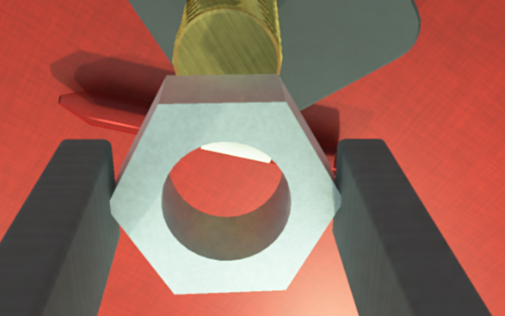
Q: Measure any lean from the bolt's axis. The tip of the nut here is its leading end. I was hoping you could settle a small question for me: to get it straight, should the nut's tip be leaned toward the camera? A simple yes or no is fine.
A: Yes
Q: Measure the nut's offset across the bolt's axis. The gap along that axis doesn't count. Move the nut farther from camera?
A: No
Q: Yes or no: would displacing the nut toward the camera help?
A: Yes
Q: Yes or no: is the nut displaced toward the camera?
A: No
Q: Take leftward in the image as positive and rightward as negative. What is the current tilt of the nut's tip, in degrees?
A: 1.6°
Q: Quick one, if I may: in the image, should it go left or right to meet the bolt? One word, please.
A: left
